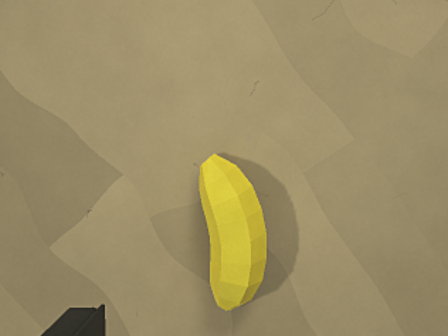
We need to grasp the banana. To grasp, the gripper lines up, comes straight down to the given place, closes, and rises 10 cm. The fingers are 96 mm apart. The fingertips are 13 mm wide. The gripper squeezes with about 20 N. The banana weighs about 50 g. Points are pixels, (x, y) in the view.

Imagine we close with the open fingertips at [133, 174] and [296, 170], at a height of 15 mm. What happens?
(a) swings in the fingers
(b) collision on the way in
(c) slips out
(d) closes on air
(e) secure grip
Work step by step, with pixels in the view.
Way in: clear.
The fingers overlap it by 11 mm from their tips.
They meet a corner or a slope.
That's too steep for friction to hold.
Answer: c
